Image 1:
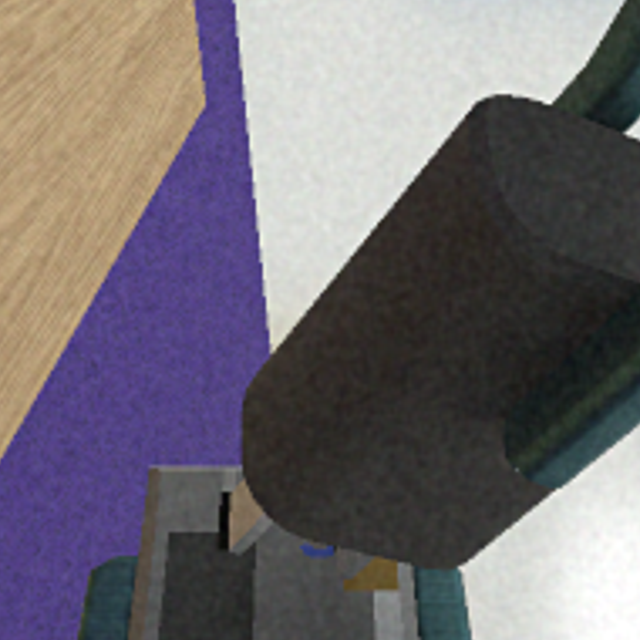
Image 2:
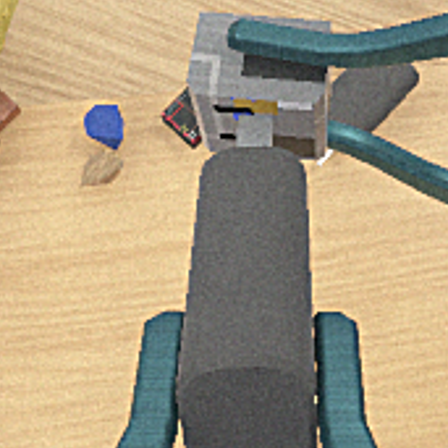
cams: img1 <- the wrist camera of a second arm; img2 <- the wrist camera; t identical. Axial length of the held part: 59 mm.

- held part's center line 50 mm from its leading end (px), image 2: x=250, y=369
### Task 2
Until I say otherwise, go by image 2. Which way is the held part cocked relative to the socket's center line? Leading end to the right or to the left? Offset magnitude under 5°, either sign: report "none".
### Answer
none
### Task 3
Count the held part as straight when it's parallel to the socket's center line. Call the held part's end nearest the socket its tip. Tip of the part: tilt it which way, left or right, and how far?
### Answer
4° to the right
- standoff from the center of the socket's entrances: 3 mm
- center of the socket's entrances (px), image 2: x=236, y=124
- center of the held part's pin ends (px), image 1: x=288, y=538
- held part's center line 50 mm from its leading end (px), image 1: x=557, y=268
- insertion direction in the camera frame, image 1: [0.00, 0.84, 0.54]
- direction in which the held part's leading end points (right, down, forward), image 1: [-0.44, 0.68, 0.58]
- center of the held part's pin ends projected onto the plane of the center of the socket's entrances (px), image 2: x=259, y=126
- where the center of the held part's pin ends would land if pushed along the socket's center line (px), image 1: x=288, y=558
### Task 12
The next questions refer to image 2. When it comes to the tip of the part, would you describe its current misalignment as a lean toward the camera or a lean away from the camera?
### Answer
Away
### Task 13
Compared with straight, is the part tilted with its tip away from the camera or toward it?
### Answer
It's tilted with its tip away from the camera.
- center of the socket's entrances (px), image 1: x=288, y=520
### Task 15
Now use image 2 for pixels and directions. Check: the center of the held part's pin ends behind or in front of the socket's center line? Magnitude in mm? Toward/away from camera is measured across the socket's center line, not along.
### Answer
in front, 1 mm
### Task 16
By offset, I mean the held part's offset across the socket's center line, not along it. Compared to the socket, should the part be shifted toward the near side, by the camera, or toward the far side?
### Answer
Toward the far side, 1 mm.
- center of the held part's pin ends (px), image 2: x=257, y=142
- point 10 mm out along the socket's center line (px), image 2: x=228, y=172
